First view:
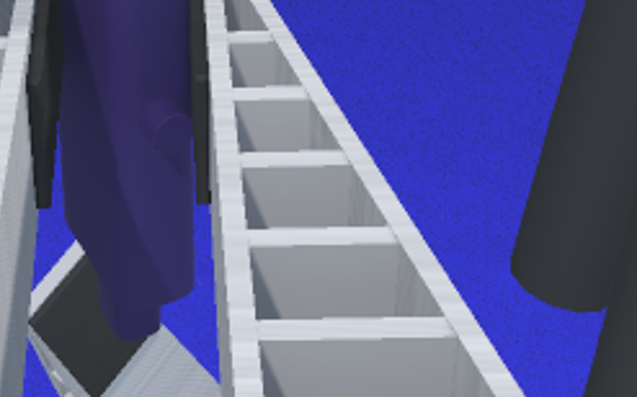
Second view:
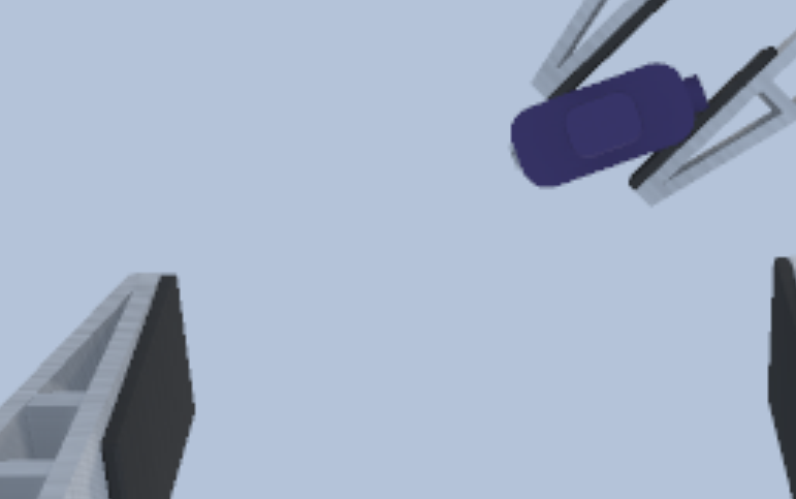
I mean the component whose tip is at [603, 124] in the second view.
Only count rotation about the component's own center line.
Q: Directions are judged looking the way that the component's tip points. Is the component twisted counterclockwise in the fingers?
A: Yes
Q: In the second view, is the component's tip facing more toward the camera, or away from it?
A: Toward
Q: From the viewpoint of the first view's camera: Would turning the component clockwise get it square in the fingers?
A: Yes
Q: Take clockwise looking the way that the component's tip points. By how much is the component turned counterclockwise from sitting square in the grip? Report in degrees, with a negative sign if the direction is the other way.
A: 24
